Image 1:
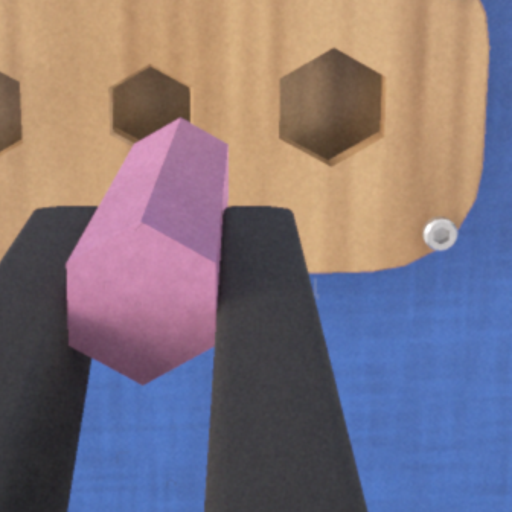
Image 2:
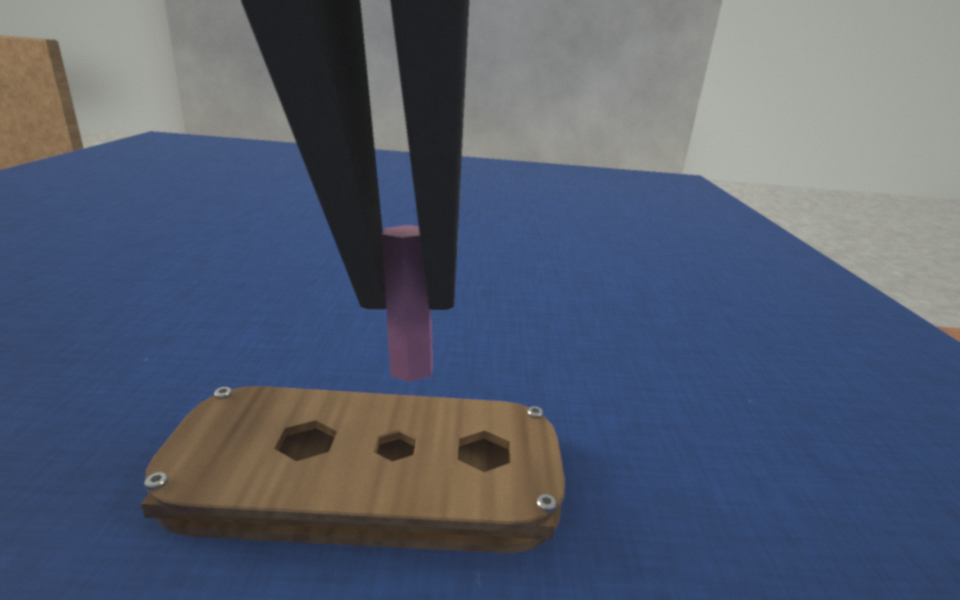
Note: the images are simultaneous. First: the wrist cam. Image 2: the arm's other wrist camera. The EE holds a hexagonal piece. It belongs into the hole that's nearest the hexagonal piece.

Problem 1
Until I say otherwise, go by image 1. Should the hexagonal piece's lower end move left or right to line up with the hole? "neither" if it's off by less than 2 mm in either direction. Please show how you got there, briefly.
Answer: Tip at (181, 171), hole at (151, 110)
Gap along the axis ≈ 22.8 mm
Pushed straight in, it lands at (182, 111)
Its miss has a component of 30.7 px right
Scale that way ≈ 8.16 px/mm
Offset = 30.7 / 8.16 = 3.8 mm
Answer: left
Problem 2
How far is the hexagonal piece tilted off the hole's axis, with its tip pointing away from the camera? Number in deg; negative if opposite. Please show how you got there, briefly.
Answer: Tip at (181, 171)
30 mm back along its center line: (147, 283)
If it were straight, that would be at (179, 315)
The difference has a component of 29.1 px towards the camera
At about 13.92 px/mm, that's 29.1 / 13.92 = 2.1 mm
Its rear end leans asin(2.1 / 30) = 4° that way, so its tip points away from the camera
Answer: 4
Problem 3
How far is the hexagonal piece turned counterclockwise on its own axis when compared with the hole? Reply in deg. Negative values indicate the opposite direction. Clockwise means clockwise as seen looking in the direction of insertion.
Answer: 0
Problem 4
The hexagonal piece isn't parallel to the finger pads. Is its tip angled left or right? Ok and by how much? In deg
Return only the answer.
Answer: 0°
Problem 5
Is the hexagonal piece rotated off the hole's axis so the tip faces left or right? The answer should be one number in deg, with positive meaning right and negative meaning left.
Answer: 4
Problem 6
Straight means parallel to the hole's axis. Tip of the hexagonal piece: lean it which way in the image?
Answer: Left
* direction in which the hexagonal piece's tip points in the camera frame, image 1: [0.00, -0.12, 0.99]
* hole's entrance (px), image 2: (395, 445)
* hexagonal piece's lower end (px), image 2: (412, 370)
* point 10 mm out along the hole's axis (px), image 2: (396, 413)
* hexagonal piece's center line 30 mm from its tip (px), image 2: (406, 247)
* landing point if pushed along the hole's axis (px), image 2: (410, 446)
